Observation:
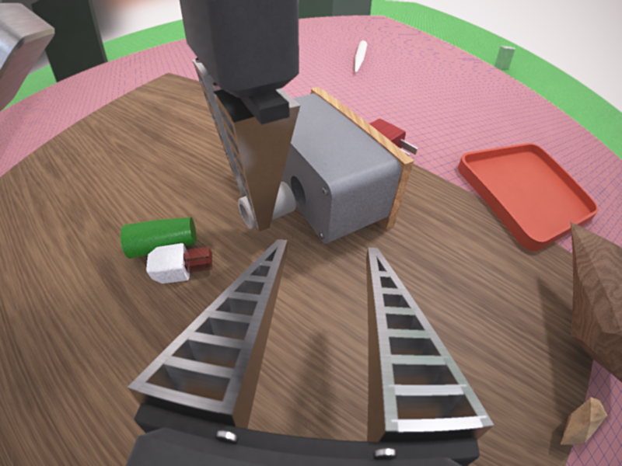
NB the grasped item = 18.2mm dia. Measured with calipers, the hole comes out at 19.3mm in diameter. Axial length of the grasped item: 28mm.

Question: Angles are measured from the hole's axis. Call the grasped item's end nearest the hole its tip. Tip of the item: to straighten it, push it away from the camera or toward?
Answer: Toward

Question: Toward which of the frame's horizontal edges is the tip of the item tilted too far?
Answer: Toward the top edge
